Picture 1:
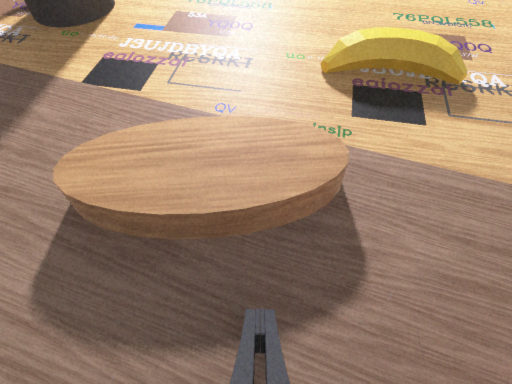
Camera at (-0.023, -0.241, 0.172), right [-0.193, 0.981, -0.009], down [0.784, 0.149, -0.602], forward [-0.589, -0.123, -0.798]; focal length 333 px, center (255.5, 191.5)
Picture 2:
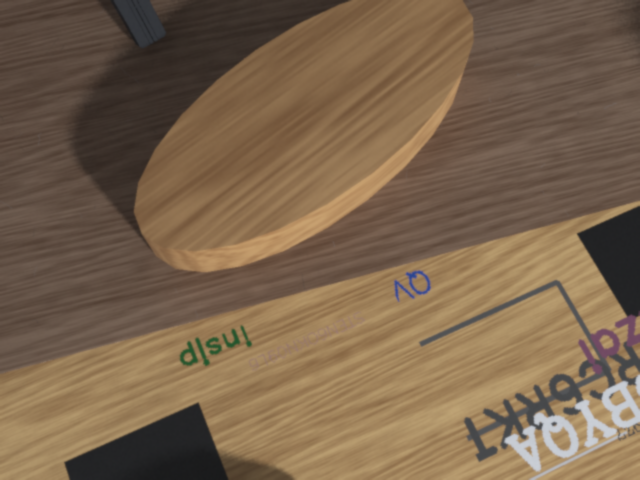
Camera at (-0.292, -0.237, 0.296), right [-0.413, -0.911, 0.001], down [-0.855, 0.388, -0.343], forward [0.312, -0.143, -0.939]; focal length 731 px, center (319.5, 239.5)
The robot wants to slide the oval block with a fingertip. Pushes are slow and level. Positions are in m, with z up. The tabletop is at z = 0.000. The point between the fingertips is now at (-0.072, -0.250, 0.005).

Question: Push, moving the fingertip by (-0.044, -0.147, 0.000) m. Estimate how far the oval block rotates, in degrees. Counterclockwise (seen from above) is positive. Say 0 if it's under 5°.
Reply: 0

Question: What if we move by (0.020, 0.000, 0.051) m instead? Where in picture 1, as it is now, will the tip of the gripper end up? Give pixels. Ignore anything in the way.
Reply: (249, 329)

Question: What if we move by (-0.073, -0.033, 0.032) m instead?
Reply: (225, 154)

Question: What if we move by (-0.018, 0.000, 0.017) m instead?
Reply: (267, 268)
